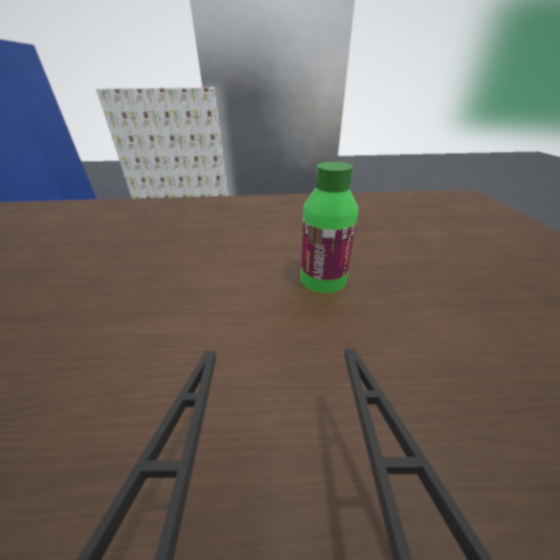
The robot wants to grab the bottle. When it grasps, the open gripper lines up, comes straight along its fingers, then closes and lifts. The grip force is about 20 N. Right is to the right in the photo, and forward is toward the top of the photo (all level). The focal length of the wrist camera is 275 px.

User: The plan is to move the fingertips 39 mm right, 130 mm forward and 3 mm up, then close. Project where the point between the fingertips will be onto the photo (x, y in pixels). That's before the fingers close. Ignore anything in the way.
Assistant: (323, 236)

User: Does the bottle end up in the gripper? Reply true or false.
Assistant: true

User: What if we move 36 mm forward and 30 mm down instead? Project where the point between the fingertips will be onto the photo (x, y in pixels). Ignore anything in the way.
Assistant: (280, 339)
